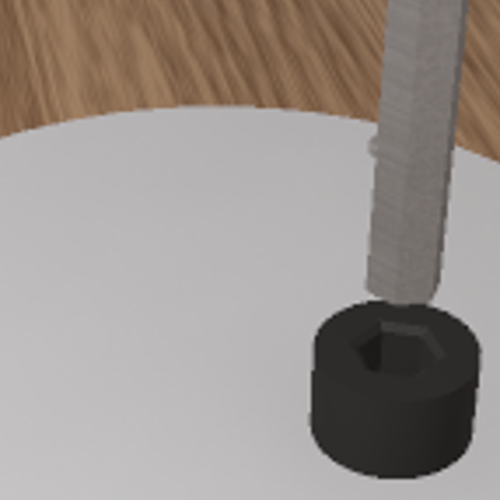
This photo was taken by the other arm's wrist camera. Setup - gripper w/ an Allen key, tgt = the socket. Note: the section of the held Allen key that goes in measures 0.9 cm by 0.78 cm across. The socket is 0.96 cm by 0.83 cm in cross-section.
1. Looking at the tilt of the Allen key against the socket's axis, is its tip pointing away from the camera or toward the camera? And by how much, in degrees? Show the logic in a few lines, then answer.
If it were straight, the Allen key would be seen about 55° from end-on
It's seen about 60° from end-on
Its rear end leans 60 - 55 = 5° away from the camera, so its tip points toward the camera
Answer: 5 degrees toward
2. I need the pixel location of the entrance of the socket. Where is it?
(397, 348)
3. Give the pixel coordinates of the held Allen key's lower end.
(402, 290)
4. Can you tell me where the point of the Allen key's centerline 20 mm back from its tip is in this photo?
(416, 131)
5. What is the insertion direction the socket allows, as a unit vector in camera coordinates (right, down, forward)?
[-0.05, 0.81, 0.58]
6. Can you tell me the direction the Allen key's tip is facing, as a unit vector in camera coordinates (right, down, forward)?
[-0.07, 0.86, 0.51]
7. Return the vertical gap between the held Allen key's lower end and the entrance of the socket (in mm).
8.3
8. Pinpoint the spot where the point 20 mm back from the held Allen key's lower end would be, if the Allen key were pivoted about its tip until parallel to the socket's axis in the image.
(414, 138)
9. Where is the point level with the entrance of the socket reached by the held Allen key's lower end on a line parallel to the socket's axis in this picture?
(398, 347)
